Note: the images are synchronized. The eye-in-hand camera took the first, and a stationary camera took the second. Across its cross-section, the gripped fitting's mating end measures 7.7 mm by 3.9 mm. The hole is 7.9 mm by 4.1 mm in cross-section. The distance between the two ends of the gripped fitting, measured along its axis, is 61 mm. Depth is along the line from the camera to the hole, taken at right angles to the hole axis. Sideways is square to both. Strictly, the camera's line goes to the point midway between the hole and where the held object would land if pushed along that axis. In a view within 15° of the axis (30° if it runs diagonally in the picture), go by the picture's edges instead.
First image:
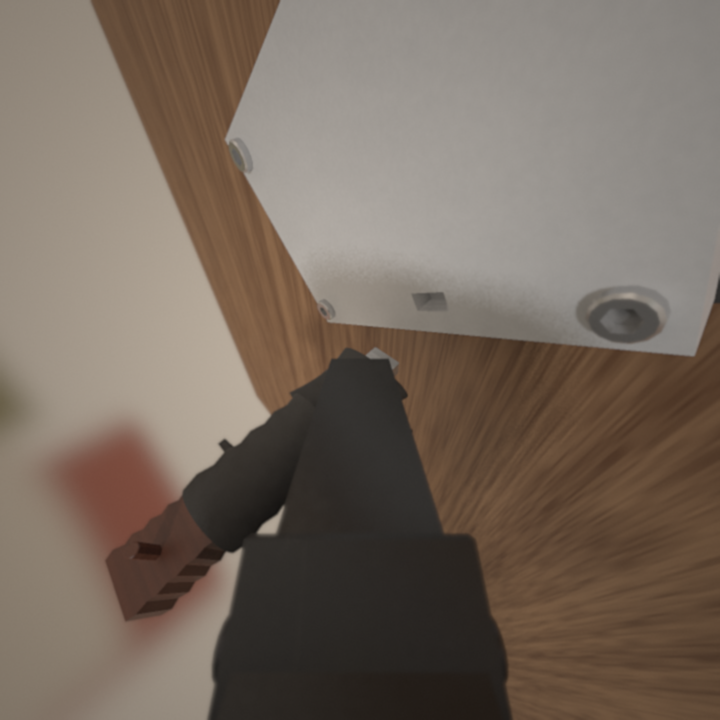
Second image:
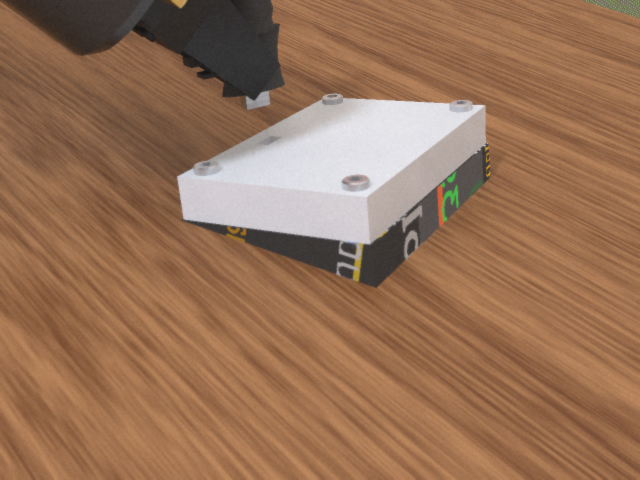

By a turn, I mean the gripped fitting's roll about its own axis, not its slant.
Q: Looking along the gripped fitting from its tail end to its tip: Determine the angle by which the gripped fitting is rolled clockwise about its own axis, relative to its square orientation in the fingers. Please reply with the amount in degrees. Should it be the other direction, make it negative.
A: -5
